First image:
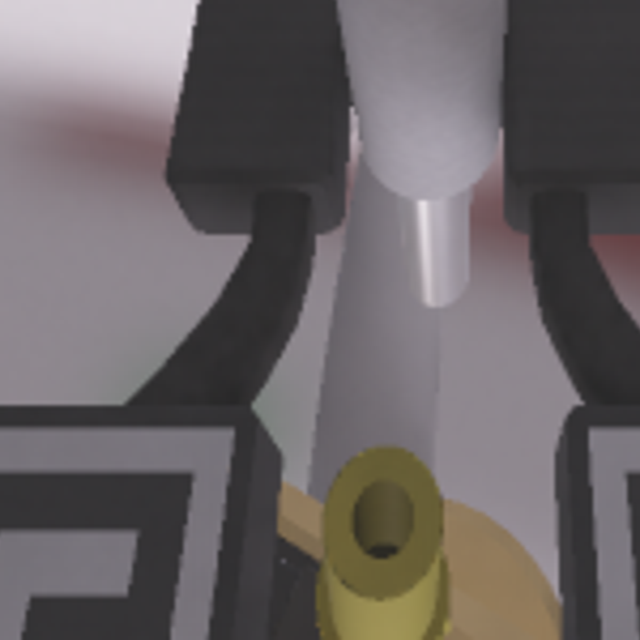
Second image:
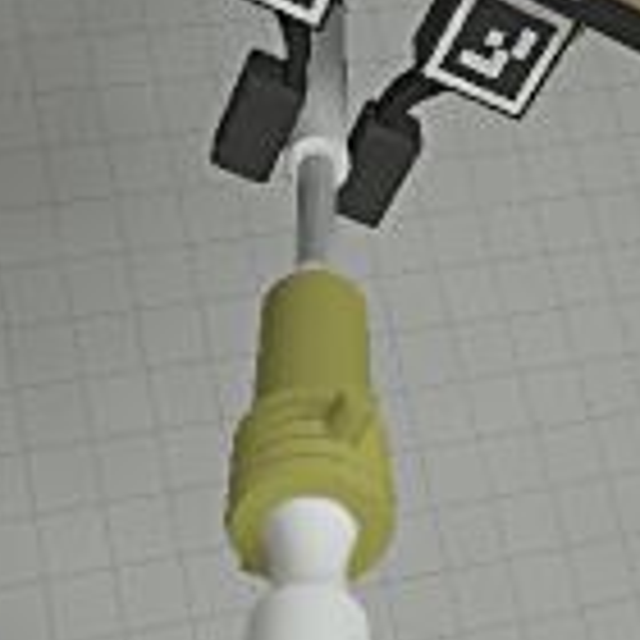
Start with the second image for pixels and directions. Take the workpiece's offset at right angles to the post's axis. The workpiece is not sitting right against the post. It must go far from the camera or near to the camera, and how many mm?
Far from the camera, by 13.2 mm.
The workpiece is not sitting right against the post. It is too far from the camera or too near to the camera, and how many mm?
Too near to the camera, by 13.2 mm.
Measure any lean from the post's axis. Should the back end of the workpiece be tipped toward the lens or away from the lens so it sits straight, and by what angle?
Away from the lens, 6°
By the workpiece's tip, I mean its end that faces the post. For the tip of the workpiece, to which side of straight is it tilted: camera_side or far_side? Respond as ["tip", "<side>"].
["tip", "far_side"]
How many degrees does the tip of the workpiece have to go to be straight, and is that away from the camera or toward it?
6°, toward the camera
